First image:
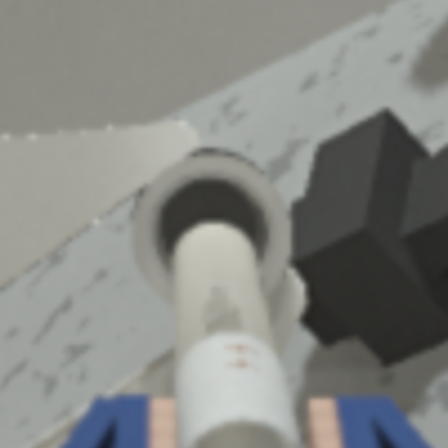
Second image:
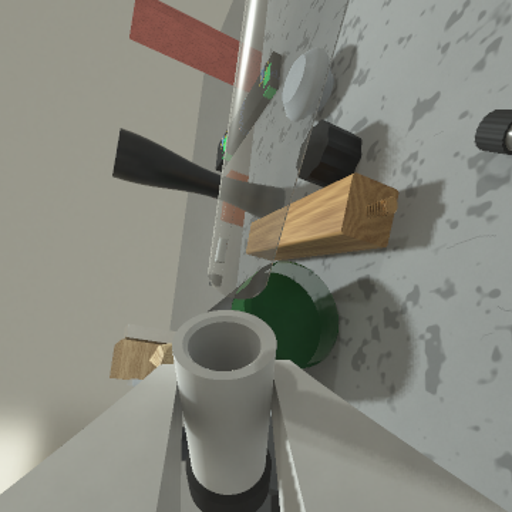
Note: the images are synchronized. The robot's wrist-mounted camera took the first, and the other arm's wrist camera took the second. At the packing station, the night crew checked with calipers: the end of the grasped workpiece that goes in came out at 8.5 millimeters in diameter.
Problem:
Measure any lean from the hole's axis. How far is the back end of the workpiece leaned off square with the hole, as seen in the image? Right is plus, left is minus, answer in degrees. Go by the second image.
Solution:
9.8°
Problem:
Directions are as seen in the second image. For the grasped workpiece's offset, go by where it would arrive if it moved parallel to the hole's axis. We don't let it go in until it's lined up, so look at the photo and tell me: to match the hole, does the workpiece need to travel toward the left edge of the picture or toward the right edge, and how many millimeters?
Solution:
Toward the left edge, 2 mm
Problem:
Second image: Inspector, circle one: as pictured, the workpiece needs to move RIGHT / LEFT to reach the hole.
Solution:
Left
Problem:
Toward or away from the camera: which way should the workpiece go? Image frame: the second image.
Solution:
Away from the camera
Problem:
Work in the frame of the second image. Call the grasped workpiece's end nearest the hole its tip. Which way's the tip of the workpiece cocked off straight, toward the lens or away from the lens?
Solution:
Away
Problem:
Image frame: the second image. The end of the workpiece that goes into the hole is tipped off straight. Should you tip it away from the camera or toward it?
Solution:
toward
